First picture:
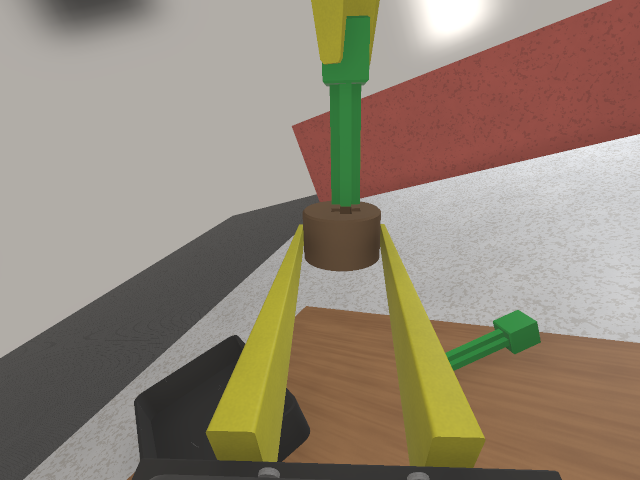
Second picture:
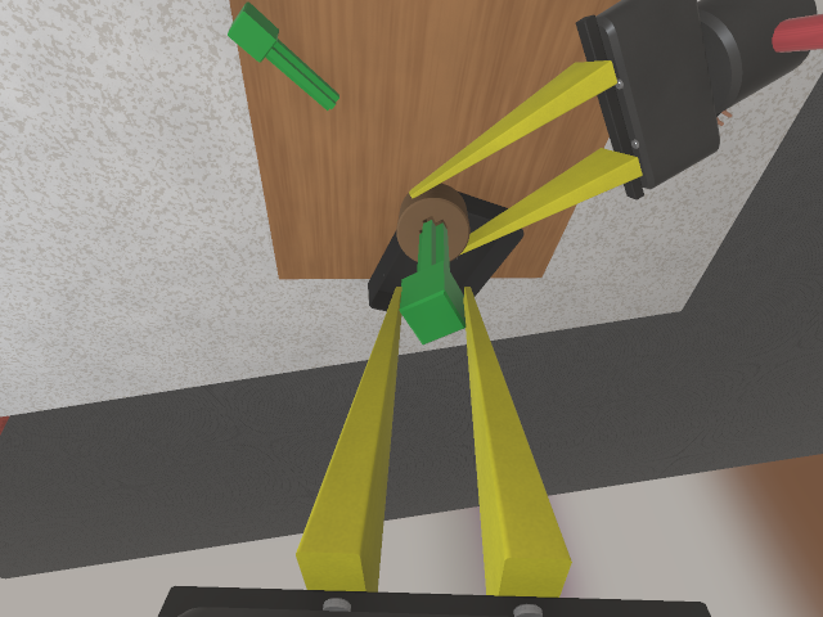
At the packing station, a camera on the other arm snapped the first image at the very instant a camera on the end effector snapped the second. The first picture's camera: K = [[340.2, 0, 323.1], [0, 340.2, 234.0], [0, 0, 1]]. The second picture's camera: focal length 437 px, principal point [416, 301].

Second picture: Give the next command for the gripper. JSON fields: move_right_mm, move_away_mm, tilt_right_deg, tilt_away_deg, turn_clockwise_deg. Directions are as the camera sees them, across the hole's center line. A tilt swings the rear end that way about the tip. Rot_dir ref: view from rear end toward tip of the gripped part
{"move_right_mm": 0.1, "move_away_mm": 0.0, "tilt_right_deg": 0, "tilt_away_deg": 0, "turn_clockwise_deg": 0}
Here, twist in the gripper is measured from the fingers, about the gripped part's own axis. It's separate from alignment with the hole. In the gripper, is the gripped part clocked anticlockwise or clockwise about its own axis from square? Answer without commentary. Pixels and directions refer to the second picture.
anticlockwise
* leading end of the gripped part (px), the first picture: [345, 203]
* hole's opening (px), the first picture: [345, 209]
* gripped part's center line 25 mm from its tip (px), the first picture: [345, 153]
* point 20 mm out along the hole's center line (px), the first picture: [345, 170]
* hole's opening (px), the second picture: [433, 229]
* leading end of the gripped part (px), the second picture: [433, 232]
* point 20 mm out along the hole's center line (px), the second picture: [433, 246]
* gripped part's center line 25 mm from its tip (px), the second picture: [433, 253]
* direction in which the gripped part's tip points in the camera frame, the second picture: [0.03, -0.55, 0.83]
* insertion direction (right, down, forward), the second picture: [0.03, -0.55, 0.83]
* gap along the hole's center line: 3.6 mm
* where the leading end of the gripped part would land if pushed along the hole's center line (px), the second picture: [433, 229]
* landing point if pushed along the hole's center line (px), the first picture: [345, 209]
